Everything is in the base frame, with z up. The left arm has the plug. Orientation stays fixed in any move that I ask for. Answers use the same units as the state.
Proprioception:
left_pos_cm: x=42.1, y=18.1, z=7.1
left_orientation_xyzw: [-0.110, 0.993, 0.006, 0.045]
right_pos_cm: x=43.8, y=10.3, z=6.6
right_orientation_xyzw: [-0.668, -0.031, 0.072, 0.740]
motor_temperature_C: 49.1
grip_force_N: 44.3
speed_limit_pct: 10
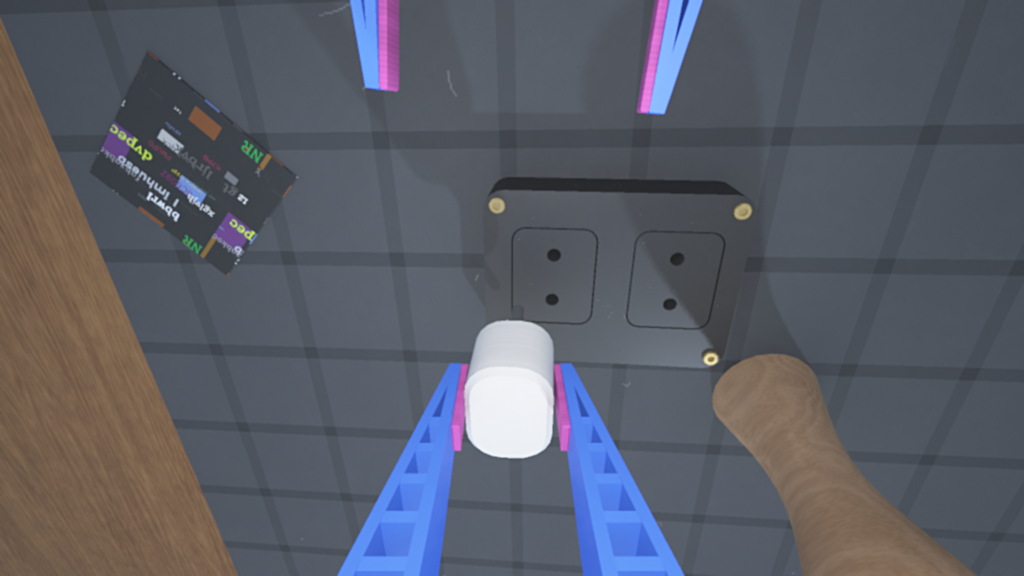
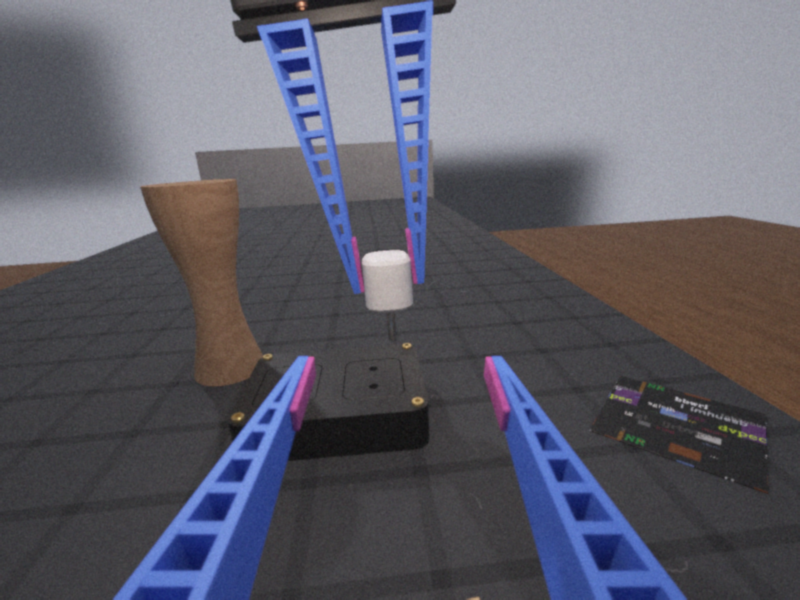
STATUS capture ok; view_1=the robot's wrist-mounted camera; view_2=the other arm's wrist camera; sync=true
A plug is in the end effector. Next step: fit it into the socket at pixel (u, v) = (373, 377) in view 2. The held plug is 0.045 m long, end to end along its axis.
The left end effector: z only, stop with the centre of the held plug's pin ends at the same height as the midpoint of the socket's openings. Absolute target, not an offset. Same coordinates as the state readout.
x=42.1, y=18.1, z=5.2

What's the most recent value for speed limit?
10%
